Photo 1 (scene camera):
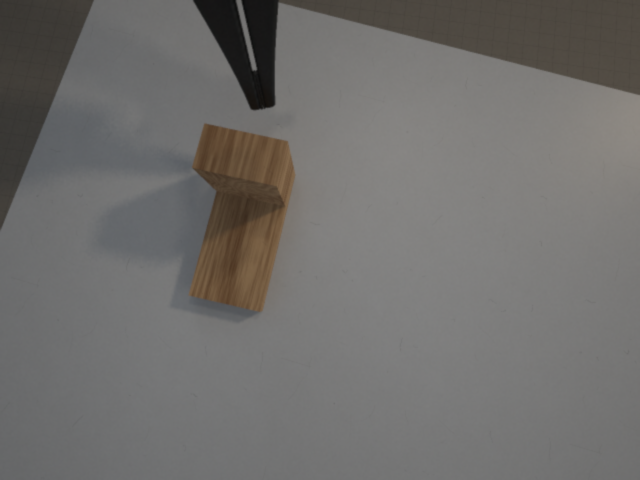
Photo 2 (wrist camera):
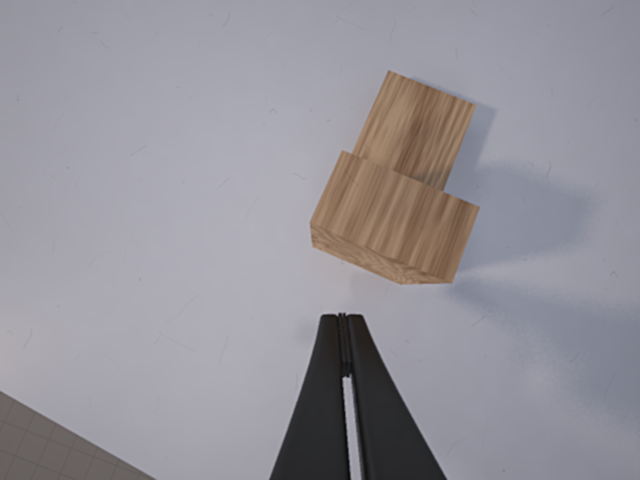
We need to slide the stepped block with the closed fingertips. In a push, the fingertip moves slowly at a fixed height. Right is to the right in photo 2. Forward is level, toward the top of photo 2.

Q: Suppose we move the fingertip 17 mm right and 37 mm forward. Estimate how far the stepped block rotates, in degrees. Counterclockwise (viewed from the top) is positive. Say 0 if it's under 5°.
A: 0

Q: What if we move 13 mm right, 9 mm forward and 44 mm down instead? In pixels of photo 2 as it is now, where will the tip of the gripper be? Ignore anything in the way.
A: (359, 293)

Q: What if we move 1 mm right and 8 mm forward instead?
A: (343, 299)

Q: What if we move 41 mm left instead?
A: (236, 320)

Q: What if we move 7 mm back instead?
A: (341, 339)
